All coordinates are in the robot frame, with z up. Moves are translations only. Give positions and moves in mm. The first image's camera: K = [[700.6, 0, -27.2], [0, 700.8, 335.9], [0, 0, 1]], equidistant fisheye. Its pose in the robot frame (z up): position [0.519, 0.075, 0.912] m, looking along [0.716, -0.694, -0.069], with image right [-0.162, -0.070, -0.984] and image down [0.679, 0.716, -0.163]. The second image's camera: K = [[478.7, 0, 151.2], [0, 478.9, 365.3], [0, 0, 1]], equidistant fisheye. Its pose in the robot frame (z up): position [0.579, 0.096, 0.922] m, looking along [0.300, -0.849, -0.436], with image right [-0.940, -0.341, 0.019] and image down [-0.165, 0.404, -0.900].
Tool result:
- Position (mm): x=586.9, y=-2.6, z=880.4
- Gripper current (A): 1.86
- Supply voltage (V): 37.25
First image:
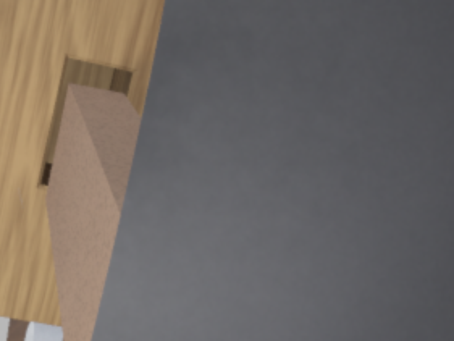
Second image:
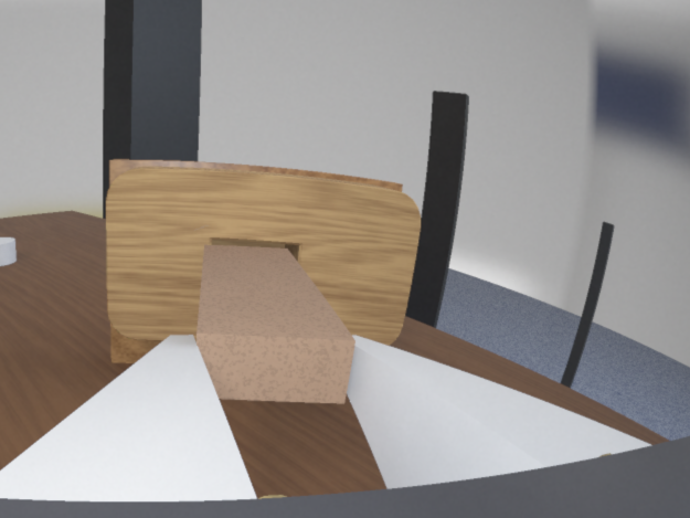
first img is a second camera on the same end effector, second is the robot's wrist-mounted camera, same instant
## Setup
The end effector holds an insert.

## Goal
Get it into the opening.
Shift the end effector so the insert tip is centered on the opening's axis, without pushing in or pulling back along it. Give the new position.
x=582.9, y=-3.8, z=880.3
